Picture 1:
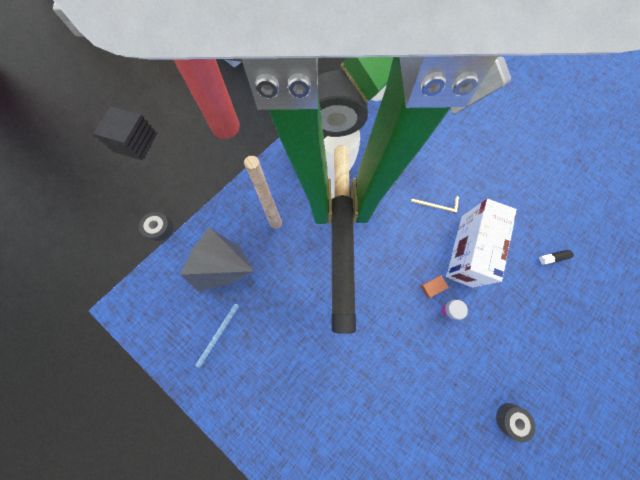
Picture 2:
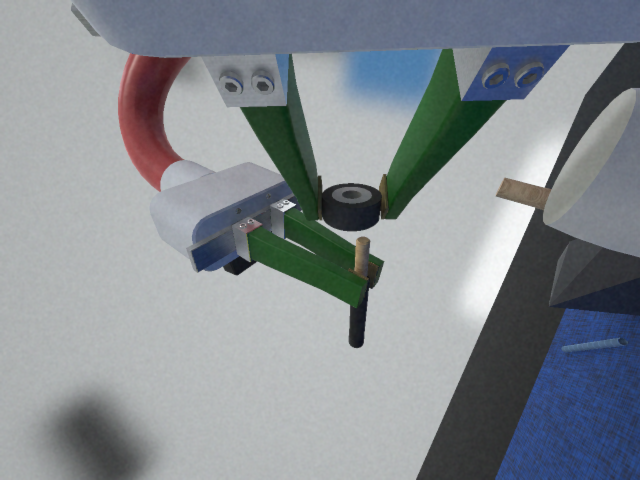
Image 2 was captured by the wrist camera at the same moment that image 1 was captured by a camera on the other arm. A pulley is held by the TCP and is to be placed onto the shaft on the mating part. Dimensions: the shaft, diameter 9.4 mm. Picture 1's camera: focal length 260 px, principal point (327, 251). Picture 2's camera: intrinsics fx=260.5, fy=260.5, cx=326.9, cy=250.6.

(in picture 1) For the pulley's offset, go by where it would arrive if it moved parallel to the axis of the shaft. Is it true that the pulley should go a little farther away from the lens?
Yes
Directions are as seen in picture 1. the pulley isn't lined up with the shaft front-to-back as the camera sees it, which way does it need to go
back, away from the camera
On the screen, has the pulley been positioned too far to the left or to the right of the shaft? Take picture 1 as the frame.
It has been positioned too far to the left.
